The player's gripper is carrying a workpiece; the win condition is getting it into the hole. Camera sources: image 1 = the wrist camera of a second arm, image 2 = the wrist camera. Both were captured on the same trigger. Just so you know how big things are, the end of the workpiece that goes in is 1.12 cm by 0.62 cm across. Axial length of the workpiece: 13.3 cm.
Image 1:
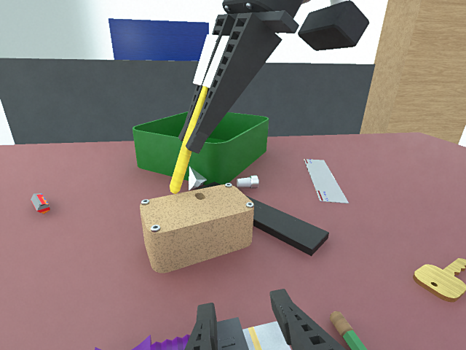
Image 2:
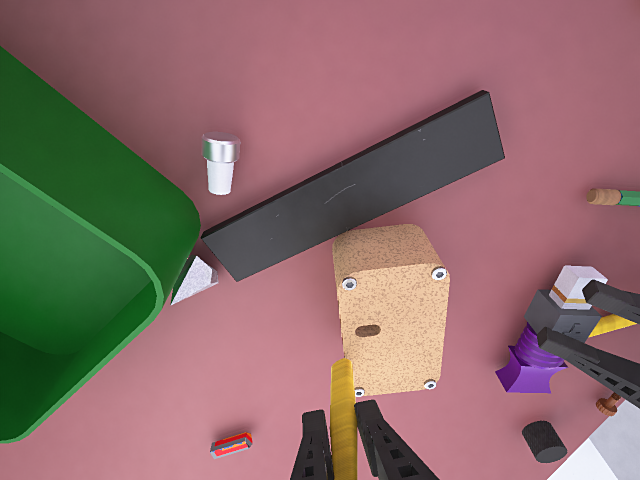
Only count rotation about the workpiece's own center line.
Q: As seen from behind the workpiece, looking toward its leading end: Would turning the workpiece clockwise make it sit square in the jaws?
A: yes
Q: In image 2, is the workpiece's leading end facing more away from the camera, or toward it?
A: away
